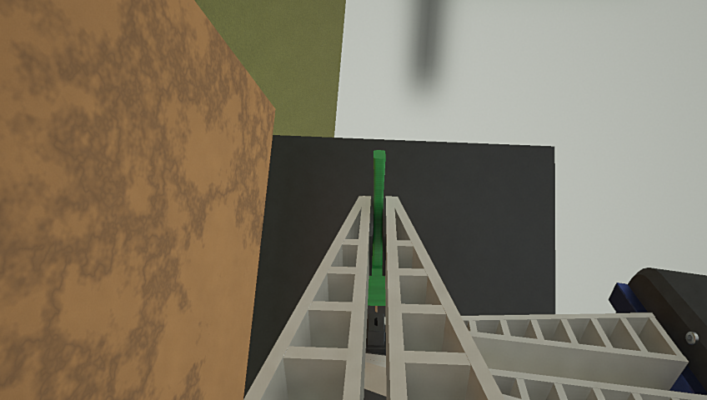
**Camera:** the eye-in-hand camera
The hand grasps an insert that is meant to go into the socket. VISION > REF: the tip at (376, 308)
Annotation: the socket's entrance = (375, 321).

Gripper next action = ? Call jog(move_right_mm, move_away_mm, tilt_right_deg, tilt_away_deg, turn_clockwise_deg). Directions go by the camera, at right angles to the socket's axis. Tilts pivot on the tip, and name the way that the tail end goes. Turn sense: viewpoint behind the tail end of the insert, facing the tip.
jog(0.0, -0.2, 0, 0, 0)
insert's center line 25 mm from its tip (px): (377, 252)
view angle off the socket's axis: 46°
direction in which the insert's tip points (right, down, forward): [0.01, 0.88, 0.47]
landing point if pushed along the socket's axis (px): (375, 321)
